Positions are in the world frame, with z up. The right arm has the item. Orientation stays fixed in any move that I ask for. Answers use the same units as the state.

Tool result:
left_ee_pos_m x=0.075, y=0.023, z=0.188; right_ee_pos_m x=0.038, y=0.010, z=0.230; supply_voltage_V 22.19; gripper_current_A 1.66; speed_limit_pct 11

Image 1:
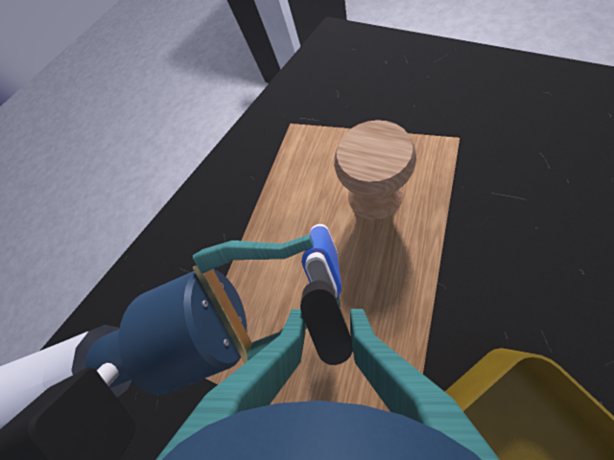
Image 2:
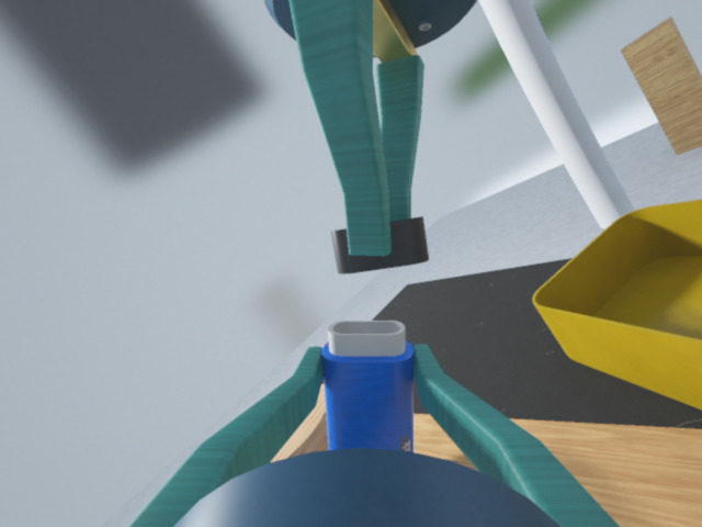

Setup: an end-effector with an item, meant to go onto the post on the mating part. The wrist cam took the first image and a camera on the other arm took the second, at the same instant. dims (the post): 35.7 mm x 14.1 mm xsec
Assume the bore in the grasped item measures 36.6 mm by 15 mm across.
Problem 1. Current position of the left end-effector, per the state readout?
x=0.075, y=0.023, z=0.188
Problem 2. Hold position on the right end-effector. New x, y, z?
x=0.038, y=0.010, z=0.230
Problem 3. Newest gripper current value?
1.66 A
